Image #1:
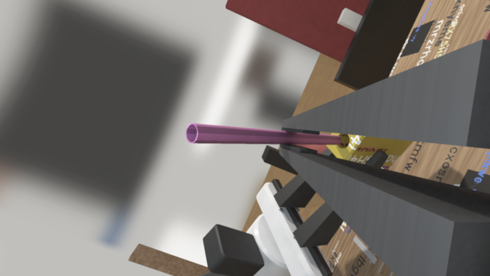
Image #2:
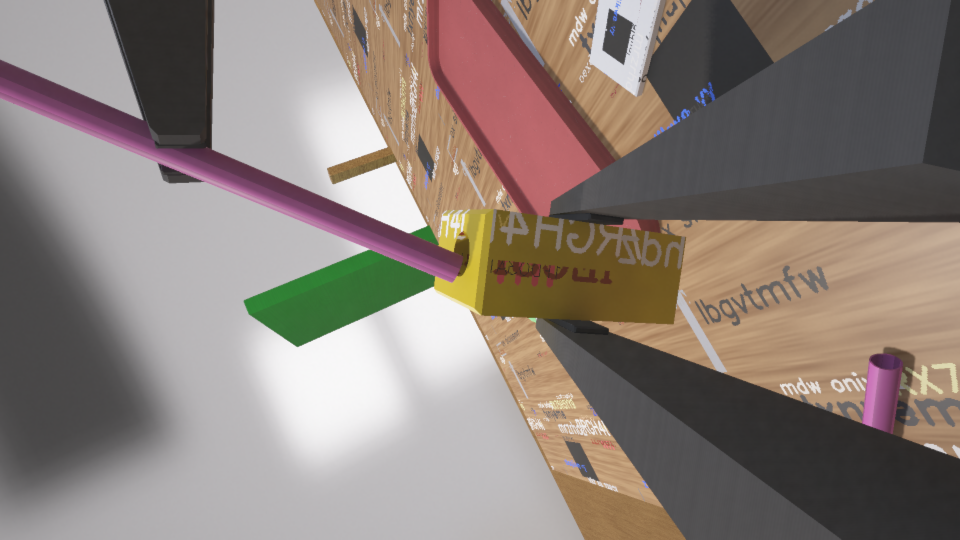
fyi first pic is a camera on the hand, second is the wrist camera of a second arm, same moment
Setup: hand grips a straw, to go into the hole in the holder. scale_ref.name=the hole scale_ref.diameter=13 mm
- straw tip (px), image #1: (336, 140)
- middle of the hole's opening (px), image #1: (343, 140)
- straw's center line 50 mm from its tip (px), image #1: (307, 138)
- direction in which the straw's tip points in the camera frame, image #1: [0.66, 0.02, 0.75]
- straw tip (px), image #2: (457, 269)
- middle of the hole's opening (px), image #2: (461, 253)
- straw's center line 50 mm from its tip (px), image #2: (278, 194)
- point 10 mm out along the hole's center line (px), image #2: (427, 250)
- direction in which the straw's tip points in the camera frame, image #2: [0.90, 0.38, 0.23]
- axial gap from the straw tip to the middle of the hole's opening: 1.8 mm
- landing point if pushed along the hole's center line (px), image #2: (463, 269)
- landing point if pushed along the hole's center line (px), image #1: (338, 140)

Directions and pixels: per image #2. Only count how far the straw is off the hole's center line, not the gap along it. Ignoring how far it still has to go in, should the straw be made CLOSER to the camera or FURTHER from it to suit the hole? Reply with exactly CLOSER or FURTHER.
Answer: FURTHER

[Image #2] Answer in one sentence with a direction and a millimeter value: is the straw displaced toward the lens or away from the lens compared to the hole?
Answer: It is displaced 2.8 mm toward the lens.

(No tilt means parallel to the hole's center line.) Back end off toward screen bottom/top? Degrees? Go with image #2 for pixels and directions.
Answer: Toward screen top, 17.3°

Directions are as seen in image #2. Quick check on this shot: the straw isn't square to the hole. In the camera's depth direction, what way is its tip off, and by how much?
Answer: Toward the camera, 10.4°

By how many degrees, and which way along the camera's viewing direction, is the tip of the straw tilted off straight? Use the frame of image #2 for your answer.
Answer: 10.4° toward the camera
